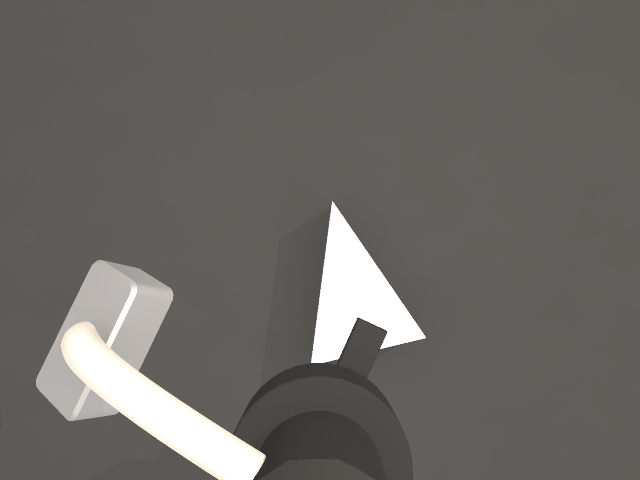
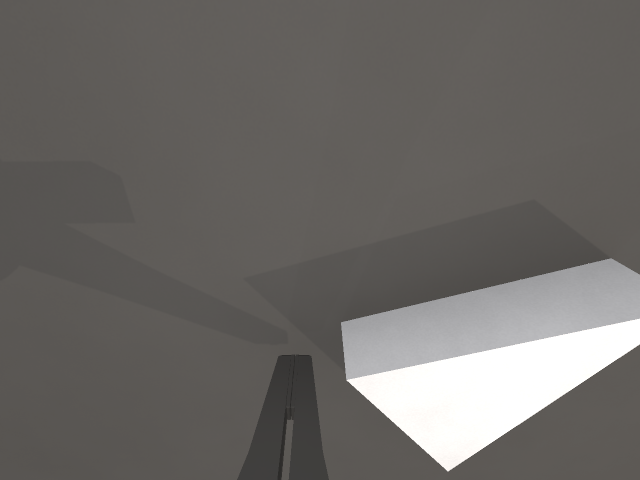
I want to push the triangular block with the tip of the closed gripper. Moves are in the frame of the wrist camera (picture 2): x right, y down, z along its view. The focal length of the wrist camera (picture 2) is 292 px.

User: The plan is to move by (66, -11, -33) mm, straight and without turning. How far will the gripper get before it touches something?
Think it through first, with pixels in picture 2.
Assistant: Path of the gripper's tip: (295, 360) to (508, 368)
Height above the table: 7 mm to 31 mm
After 16 mm, a finger hits the triangular block at (357, 389).
Answer: About 16 mm

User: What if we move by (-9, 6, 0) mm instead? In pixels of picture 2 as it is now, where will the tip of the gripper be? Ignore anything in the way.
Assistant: (273, 374)

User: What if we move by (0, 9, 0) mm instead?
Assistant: (295, 382)
